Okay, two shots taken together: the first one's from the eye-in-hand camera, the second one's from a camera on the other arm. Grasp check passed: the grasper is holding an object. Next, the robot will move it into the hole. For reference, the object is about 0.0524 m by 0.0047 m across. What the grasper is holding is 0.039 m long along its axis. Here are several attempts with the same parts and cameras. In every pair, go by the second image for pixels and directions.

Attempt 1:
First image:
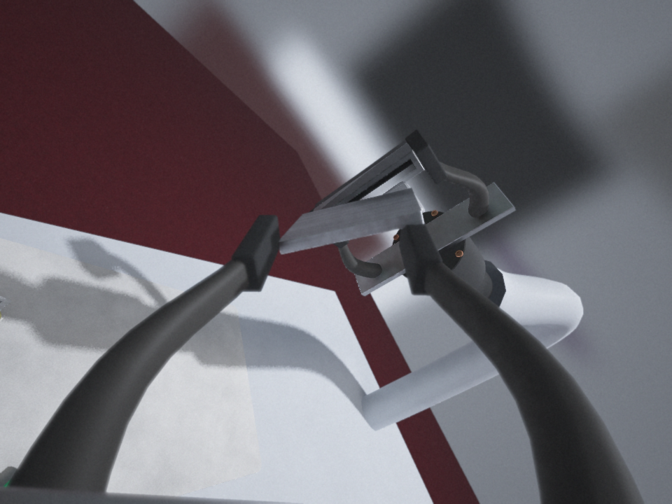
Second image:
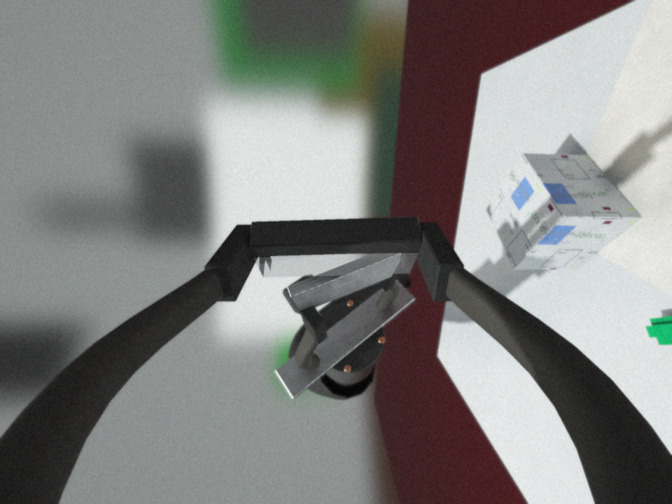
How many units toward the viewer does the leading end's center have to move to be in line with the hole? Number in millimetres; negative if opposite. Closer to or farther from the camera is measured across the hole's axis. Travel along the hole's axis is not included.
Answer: 0.3

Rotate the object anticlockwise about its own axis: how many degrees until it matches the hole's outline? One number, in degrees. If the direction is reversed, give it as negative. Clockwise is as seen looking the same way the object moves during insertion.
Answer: 21

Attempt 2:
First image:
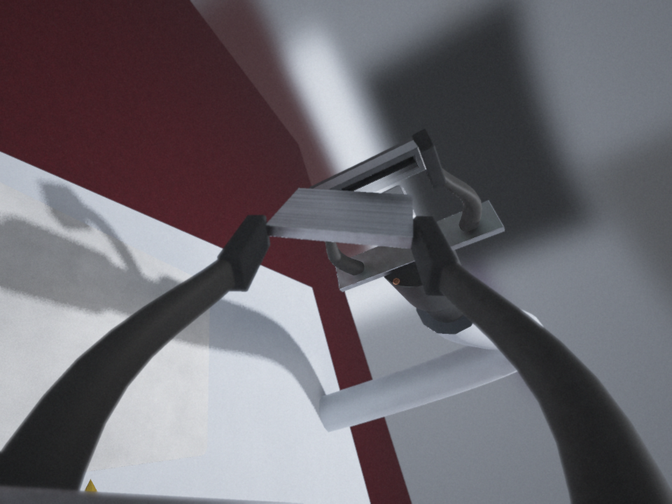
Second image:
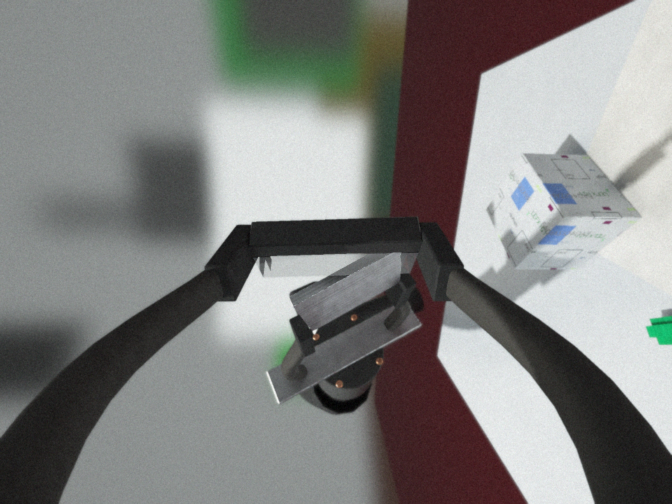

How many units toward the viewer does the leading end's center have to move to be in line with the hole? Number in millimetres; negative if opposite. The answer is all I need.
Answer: -1.5

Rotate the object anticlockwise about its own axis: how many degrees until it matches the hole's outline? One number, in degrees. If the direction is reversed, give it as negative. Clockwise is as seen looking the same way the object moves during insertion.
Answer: 26

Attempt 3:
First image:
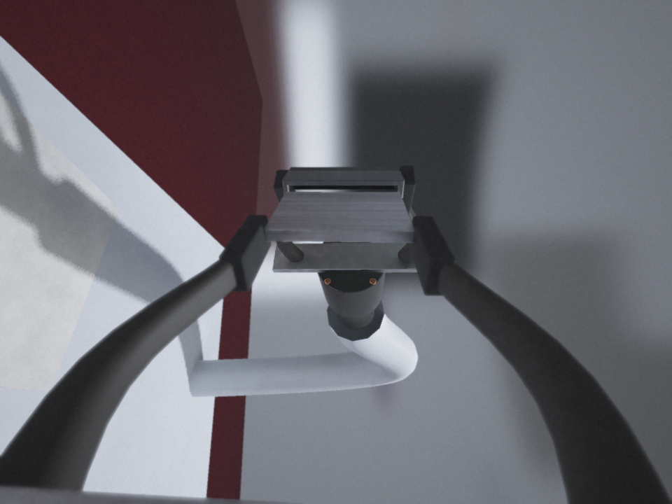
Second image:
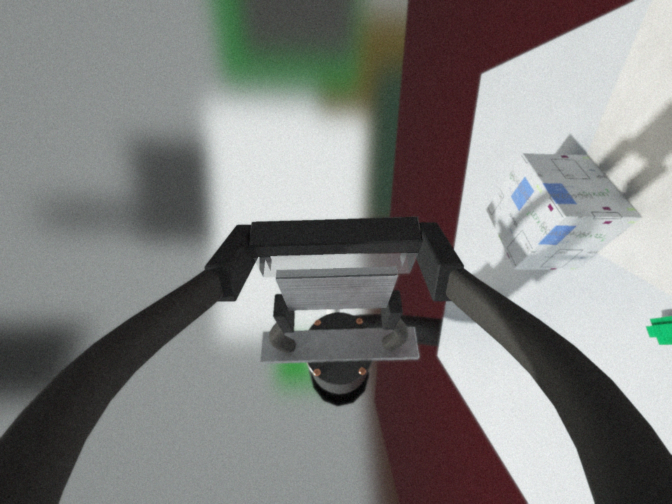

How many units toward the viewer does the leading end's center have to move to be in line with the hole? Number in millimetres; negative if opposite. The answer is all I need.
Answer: 0.0

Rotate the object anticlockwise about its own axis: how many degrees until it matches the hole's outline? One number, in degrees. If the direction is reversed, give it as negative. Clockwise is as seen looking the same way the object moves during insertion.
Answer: 0
